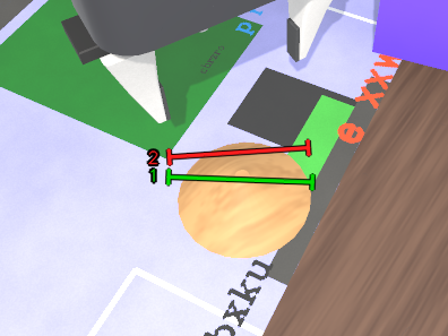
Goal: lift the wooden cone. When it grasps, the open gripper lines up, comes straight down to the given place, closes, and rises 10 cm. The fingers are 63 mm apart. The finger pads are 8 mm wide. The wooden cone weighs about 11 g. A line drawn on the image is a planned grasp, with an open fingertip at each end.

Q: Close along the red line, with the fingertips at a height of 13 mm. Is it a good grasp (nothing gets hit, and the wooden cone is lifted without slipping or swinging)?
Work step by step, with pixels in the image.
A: Open fingertips: [169, 157] and [308, 147]
Way in: clear.
Between the pads: nothing. They close 1 mm short of it.
Answer: No
